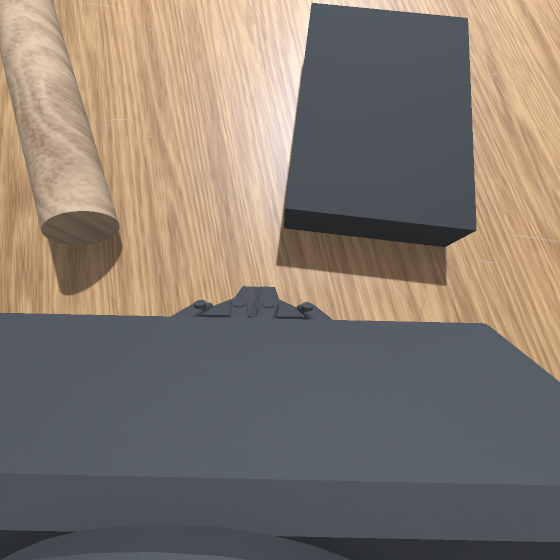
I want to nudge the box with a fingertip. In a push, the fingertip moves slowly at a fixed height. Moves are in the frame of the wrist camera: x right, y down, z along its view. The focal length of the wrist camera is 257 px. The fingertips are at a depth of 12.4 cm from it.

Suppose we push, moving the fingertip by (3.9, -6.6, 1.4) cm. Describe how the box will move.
It slides along with almost no turn.

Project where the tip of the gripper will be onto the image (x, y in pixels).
(333, 175)

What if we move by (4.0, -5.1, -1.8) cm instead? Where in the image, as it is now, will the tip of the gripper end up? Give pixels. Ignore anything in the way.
(351, 180)

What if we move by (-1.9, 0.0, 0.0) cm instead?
(220, 299)
